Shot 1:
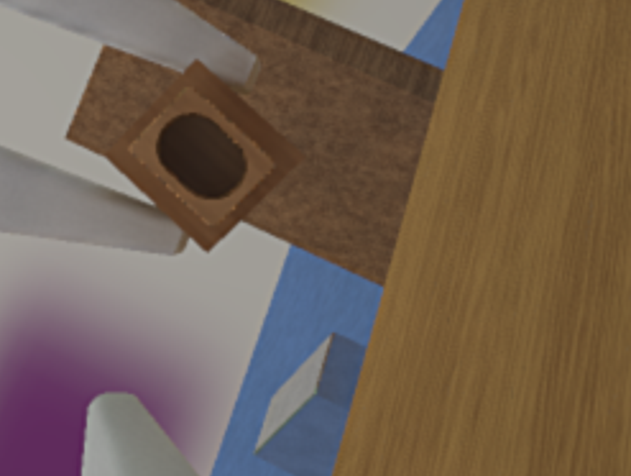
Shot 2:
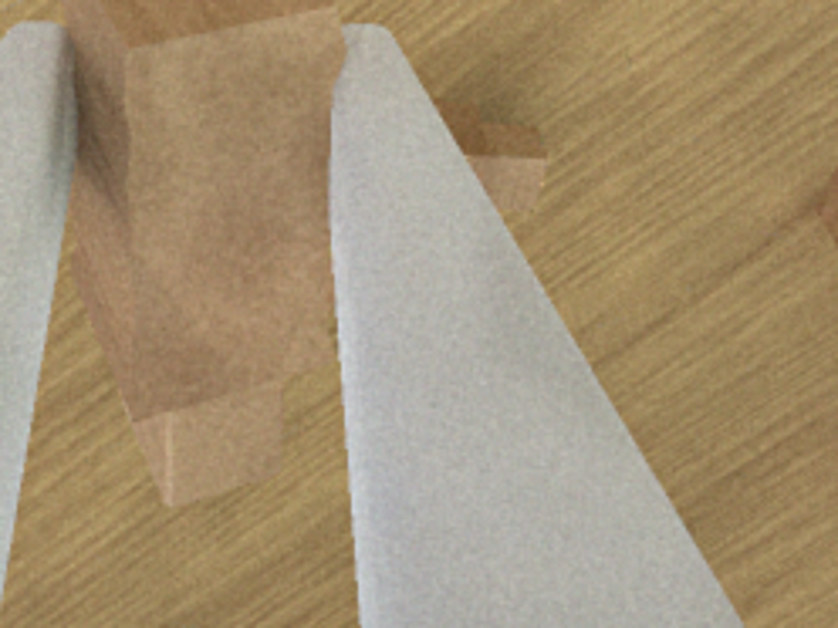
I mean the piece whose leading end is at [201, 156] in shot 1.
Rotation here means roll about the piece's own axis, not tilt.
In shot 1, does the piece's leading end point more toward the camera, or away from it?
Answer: toward
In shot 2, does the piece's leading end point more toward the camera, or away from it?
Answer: away
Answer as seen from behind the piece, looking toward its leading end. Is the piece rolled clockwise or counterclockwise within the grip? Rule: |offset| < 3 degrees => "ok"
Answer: counterclockwise
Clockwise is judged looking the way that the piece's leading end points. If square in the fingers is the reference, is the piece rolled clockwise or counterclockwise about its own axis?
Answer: counterclockwise
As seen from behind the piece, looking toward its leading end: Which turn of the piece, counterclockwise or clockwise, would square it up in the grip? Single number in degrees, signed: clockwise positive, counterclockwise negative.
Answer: 22
